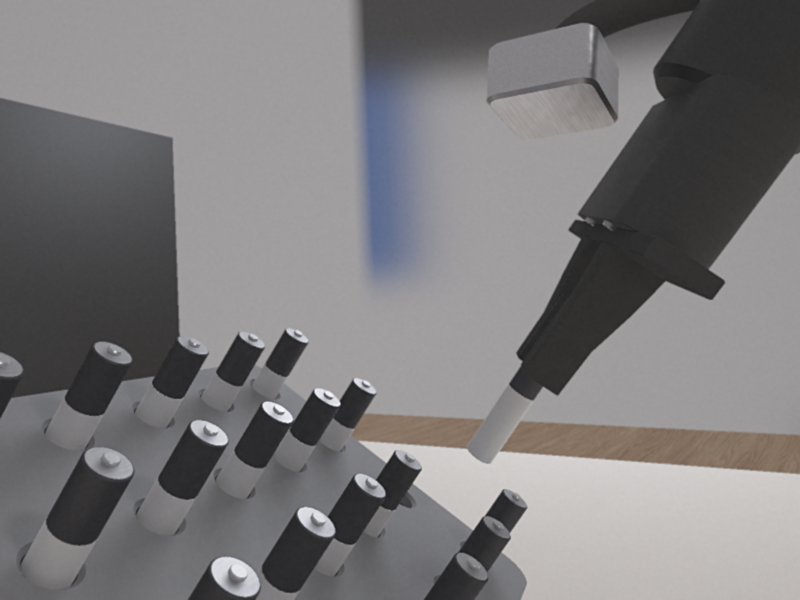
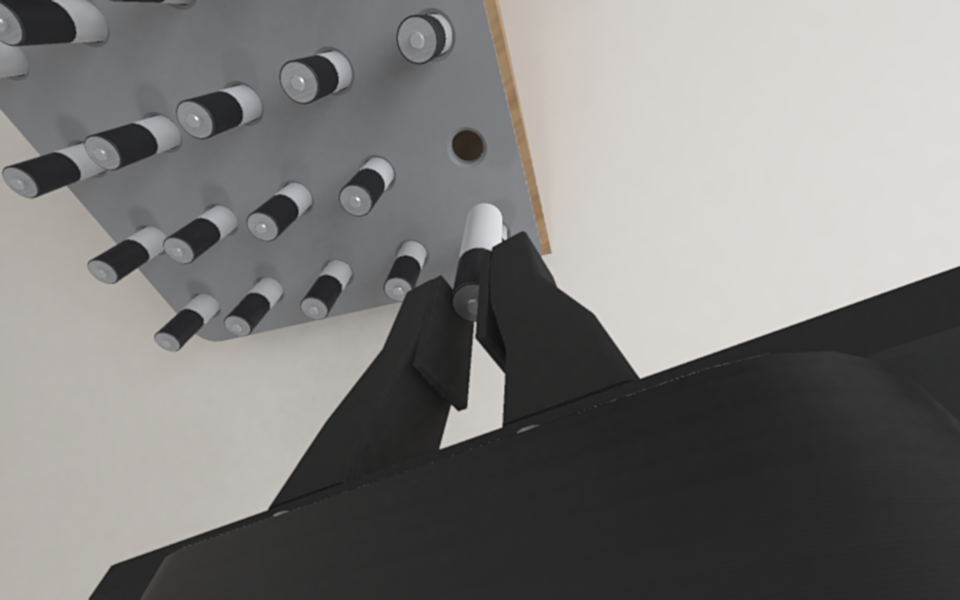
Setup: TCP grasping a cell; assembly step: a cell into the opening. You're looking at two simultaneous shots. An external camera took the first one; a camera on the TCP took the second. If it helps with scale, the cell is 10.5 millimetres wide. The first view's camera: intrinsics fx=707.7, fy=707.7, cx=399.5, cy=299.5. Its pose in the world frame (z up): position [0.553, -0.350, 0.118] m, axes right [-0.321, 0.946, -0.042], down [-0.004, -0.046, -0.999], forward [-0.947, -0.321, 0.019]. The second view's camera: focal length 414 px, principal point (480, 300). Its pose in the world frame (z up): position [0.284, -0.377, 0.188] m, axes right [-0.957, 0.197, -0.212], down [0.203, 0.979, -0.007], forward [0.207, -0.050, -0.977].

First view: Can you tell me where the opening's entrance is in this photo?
(400, 495)
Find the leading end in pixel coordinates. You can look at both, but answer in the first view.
(478, 455)
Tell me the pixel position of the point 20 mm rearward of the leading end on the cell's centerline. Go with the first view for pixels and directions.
(508, 410)
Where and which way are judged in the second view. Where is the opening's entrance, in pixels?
(466, 148)
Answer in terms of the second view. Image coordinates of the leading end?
(484, 219)
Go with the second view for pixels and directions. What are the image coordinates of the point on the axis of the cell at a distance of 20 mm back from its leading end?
(481, 250)
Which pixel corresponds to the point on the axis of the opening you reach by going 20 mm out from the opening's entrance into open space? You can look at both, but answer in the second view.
(461, 166)
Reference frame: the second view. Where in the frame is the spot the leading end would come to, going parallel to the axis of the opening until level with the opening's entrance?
(488, 186)
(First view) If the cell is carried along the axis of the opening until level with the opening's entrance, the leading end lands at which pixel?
(435, 518)
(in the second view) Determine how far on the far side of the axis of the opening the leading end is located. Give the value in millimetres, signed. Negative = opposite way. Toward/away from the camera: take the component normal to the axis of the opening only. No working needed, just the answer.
+11.4
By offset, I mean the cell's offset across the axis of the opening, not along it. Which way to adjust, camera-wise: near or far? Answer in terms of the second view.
Near.
